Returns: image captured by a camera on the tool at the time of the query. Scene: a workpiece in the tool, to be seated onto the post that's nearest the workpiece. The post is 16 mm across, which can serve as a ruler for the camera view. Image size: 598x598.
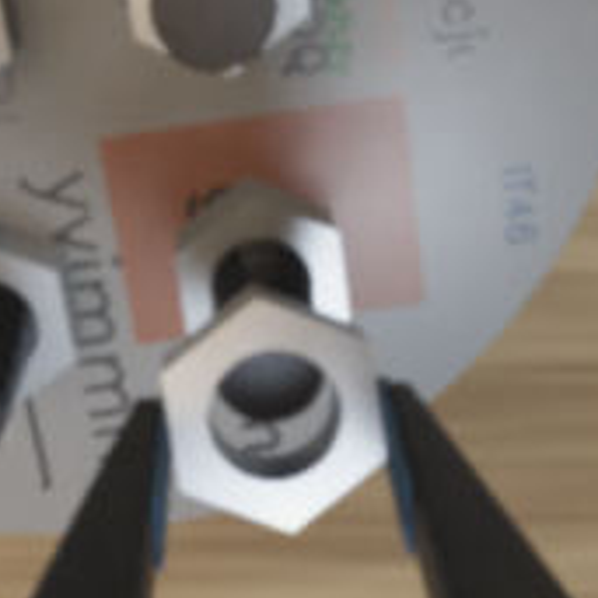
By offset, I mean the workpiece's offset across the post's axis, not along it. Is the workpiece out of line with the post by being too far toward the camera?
No
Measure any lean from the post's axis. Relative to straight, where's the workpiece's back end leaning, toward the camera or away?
It's leaning toward the camera.
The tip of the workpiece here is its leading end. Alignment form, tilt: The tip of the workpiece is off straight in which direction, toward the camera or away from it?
The tip is off straight by 11° away from the camera.
